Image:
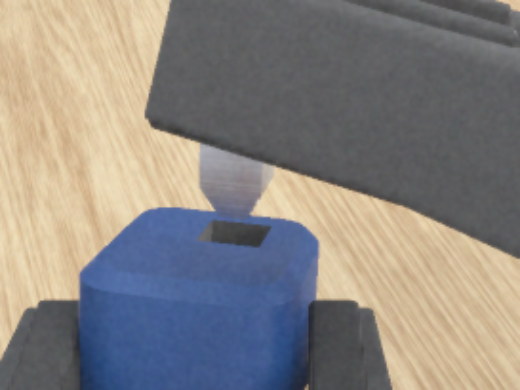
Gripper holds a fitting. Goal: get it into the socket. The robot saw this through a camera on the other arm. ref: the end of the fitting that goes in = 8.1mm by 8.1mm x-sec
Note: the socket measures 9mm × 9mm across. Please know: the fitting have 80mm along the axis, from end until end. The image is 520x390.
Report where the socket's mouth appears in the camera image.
(234, 233)
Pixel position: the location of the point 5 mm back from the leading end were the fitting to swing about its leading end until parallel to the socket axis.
(237, 177)
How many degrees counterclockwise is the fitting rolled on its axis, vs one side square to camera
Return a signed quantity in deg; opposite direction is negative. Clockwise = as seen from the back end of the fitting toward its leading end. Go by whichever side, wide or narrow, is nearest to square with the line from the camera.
-13
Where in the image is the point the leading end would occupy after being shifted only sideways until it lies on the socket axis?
(236, 189)
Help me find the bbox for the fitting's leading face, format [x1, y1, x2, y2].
[219, 208, 252, 220]
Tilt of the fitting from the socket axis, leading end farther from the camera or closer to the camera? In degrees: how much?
0 degrees
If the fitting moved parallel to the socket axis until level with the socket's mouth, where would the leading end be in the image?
(234, 260)
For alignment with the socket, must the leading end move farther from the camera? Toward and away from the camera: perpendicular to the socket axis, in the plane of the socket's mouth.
Yes
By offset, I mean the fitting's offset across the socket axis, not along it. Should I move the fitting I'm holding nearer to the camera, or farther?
I should move it farther.
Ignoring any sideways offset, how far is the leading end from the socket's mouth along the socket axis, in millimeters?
6.4 mm
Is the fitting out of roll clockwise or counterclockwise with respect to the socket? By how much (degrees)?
0 degrees
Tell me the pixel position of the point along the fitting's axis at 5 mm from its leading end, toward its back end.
(237, 177)
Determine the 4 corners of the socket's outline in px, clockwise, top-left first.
(212, 219), (272, 226), (259, 247), (195, 240)
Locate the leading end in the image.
(236, 214)
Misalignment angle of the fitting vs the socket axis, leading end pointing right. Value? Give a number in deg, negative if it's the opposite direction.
0
